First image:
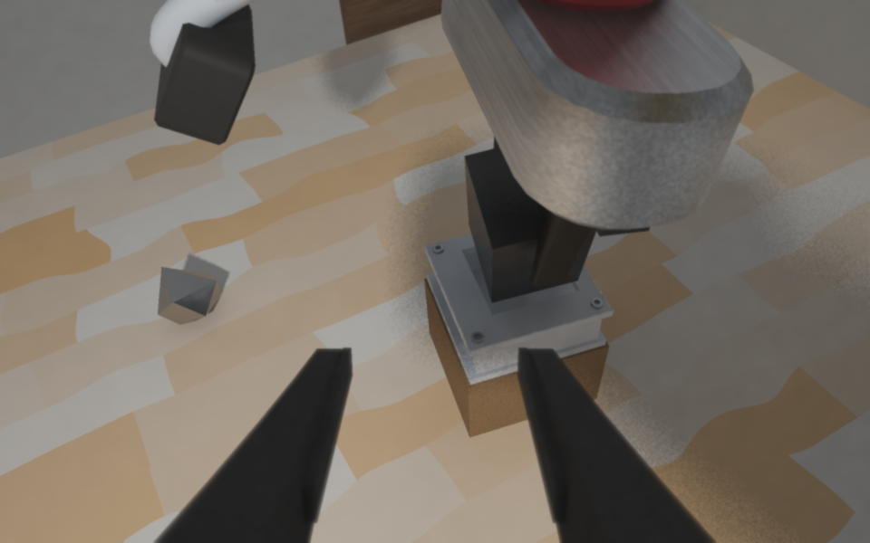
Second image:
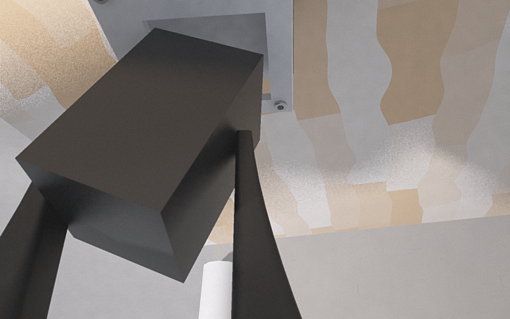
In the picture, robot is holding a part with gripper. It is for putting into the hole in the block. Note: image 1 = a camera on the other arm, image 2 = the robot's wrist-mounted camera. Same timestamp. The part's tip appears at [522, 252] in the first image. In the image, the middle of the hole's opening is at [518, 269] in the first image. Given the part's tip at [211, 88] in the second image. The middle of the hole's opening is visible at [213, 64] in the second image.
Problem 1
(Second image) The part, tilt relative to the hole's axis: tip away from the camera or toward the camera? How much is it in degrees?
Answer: away, 3°

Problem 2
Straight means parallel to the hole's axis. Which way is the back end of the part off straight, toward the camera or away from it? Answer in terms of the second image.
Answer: Toward the camera, by 3°.

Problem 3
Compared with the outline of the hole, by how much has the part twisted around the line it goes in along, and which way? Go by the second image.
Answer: Clockwise, 5°.

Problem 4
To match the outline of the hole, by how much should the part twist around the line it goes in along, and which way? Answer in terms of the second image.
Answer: Anticlockwise, 5°.

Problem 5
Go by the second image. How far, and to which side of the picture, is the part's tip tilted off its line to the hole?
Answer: 21° to the right

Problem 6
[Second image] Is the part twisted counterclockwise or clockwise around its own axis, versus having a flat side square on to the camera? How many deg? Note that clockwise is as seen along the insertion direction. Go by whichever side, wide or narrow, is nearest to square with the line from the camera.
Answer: counterclockwise, 31°

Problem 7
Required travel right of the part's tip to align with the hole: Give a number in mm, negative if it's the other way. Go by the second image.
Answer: -0.2
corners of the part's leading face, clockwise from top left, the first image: [468, 224], [551, 203], [577, 280], [491, 303]
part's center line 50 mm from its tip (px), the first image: [528, 204]
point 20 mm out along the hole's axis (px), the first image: [520, 240]
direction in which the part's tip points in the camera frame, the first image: [0.07, 0.35, 0.93]
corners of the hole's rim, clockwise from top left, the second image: [141, 20], [265, 12], [271, 99], [174, 104]
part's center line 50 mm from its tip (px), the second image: [137, 188]
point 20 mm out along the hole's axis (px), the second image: [209, 102]
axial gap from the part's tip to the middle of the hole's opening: 11.7 mm
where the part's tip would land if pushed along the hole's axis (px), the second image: [214, 66]
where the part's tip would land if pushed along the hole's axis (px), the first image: [520, 269]

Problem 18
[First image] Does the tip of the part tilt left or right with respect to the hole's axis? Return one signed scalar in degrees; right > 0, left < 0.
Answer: -1
